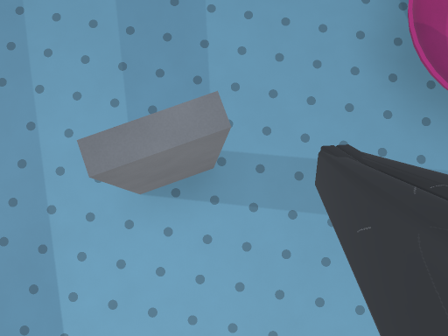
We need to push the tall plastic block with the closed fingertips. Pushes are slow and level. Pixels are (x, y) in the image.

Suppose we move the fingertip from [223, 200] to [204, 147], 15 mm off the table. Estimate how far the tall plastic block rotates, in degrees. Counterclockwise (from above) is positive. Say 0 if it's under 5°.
32
